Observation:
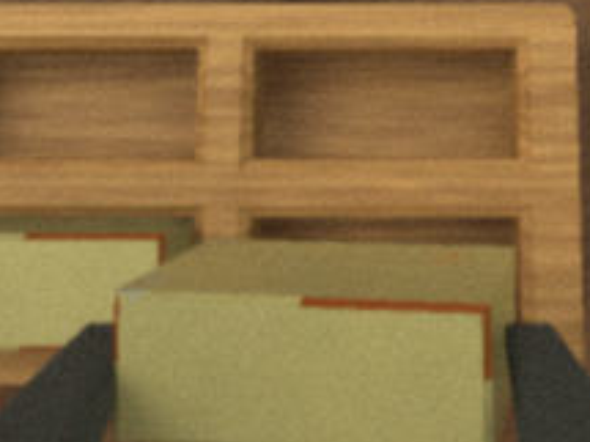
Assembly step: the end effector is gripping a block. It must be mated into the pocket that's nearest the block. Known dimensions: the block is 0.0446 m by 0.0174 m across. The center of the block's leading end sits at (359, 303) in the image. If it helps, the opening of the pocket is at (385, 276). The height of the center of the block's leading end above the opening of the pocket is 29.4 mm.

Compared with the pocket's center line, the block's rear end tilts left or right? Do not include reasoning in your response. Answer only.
left

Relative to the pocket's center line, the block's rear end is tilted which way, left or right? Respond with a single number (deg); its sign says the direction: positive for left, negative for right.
+10

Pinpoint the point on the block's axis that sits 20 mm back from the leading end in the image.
(326, 341)

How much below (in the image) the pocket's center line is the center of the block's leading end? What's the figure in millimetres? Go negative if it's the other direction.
-0.2

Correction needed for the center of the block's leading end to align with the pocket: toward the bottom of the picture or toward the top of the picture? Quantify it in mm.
0.2 mm down

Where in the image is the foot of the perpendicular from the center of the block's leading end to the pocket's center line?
(382, 304)

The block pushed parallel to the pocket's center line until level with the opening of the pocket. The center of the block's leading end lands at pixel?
(366, 275)

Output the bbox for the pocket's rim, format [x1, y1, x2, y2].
[246, 218, 523, 335]

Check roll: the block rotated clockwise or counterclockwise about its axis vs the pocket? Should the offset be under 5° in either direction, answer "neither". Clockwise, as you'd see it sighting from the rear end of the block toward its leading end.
neither

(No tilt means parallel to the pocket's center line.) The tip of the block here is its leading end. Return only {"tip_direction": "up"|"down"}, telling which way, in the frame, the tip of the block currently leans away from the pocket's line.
{"tip_direction": "up"}

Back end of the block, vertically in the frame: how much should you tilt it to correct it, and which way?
5°, up

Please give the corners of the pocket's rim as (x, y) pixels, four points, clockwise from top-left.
(249, 218), (521, 218), (523, 335), (246, 335)

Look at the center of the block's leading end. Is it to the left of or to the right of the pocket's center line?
left

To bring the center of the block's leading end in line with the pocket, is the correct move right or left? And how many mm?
3.2 mm right
